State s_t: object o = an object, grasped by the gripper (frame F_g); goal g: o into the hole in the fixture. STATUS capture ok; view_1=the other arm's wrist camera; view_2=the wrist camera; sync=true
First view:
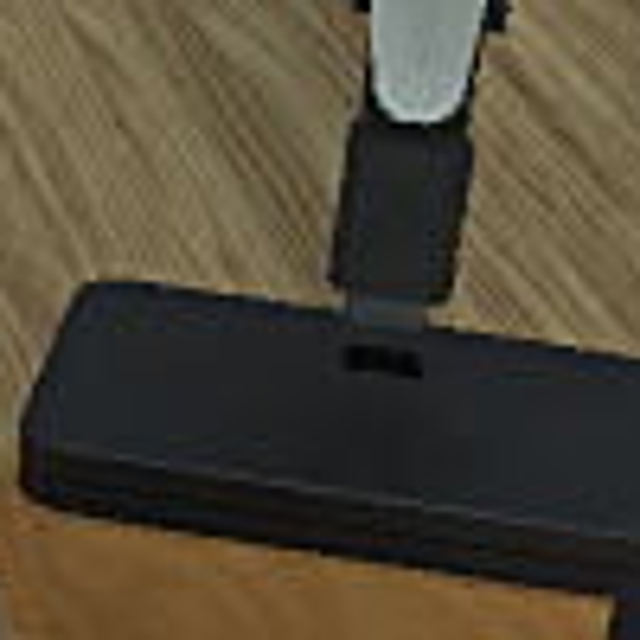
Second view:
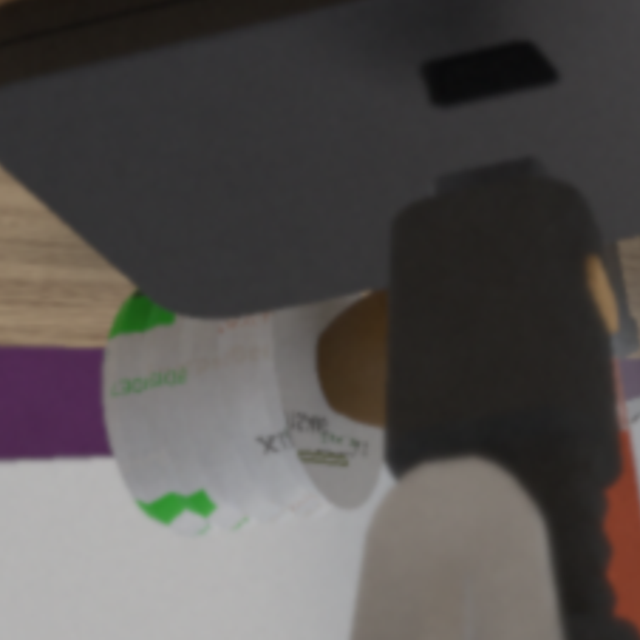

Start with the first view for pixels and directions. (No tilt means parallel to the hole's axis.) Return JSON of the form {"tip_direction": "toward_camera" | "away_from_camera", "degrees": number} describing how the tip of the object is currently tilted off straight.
{"tip_direction": "toward_camera", "degrees": 9}

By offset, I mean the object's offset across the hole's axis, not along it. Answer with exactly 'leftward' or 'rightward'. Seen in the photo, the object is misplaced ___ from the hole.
leftward

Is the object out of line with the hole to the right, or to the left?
left

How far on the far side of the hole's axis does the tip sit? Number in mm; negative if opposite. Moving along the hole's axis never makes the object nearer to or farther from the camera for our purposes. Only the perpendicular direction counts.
-5
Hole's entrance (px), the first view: (383, 360)
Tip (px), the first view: (383, 320)
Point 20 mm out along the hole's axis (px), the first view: (402, 246)
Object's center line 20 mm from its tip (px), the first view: (403, 194)
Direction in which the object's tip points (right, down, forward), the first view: [-0.09, 0.93, 0.37]
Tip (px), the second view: (496, 189)
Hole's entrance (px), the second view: (485, 75)
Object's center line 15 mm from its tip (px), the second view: (500, 320)
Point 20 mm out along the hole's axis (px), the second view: (501, 257)
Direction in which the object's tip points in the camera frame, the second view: [-0.04, -0.71, 0.70]
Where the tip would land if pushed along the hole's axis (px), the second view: (489, 105)
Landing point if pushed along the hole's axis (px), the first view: (373, 375)

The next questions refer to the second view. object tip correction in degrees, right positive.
-2

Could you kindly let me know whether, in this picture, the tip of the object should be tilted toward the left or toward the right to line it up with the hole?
The tip should be tilted toward the left.
